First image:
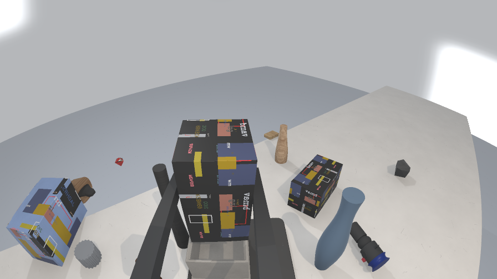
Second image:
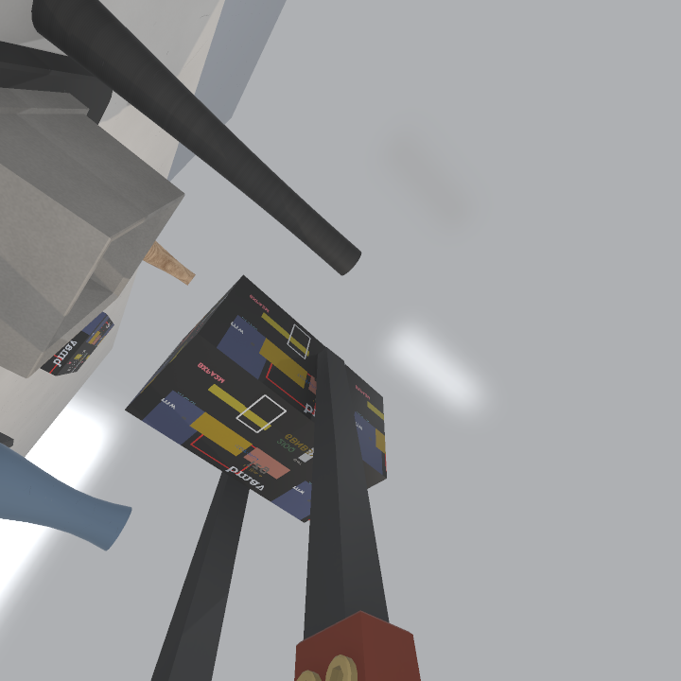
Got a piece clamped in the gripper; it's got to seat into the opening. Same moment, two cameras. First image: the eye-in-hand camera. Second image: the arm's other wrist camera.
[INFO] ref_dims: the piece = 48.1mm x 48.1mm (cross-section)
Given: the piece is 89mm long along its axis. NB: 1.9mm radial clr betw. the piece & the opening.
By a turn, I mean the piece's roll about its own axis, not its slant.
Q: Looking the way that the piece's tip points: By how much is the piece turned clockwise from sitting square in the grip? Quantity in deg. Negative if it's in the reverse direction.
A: -5

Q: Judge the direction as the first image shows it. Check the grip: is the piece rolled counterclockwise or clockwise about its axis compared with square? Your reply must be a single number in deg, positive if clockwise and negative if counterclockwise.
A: -5

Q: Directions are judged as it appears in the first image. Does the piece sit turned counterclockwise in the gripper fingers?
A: yes

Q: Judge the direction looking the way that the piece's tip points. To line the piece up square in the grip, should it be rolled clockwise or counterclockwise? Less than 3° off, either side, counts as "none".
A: clockwise
